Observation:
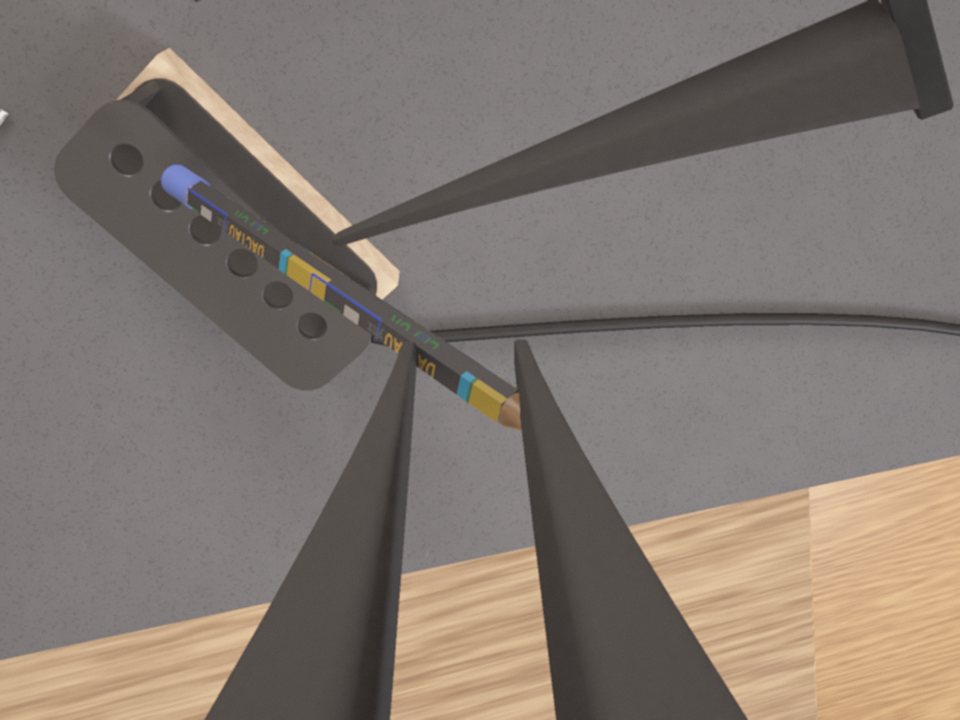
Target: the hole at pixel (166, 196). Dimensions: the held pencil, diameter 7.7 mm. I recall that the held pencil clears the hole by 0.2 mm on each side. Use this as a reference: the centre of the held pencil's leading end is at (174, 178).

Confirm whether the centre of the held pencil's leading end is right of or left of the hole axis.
right
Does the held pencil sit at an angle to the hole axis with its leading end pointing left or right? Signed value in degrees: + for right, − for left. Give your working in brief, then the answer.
Leading end at (174, 178)
50 mm back along its center line: (280, 251)
If it were straight, that would be at (112, 241)
The difference has a component of 151.0 px right
At about 4.79 px/mm, that's 151.0 / 4.79 = 31.5 mm
Its back end leans asin(31.5 / 50) = 39° that way, so its leading end points left
So: -39
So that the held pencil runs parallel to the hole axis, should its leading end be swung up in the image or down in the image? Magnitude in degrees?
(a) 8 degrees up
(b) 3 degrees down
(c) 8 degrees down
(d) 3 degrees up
c
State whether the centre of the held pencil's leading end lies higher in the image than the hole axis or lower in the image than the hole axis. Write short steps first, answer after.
Leading end at (174, 178), hole at (166, 196)
Gap along the axis ≈ 9.4 mm
Pushed straight in, it lands at (182, 169)
Its miss has a component of 26.8 px up in the image
Scale that way ≈ 3.77 px/mm
Offset = 26.8 / 3.77 = 7.1 mm
So: higher
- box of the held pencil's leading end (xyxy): [163, 167, 184, 189]
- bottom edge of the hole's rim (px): (168, 211)
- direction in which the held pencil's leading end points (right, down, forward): [-0.67, -0.44, 0.60]
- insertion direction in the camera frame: [-0.06, -0.44, 0.90]
